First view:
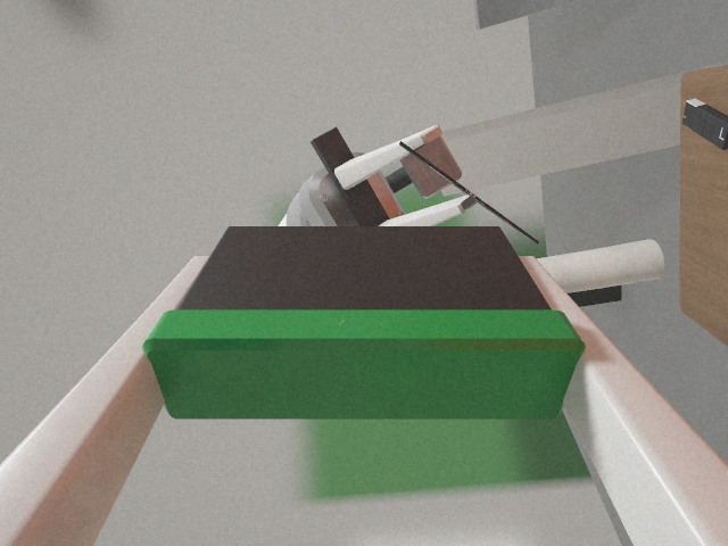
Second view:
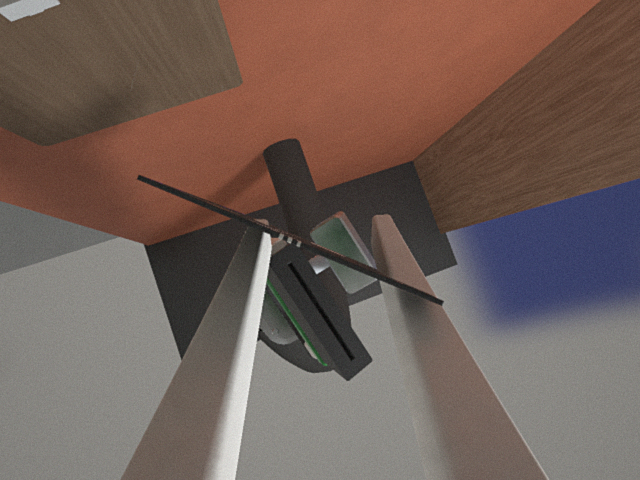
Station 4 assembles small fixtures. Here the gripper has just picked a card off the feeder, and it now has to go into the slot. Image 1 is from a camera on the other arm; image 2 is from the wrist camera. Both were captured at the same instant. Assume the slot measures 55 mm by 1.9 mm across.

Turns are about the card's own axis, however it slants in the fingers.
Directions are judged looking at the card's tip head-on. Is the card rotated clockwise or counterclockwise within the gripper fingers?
counterclockwise
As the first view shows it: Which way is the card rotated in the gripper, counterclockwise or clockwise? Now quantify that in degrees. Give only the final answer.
counterclockwise, 24.7°
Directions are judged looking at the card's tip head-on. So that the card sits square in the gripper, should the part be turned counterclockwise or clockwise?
clockwise
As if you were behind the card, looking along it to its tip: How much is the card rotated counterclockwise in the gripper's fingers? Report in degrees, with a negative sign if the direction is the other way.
-24.7
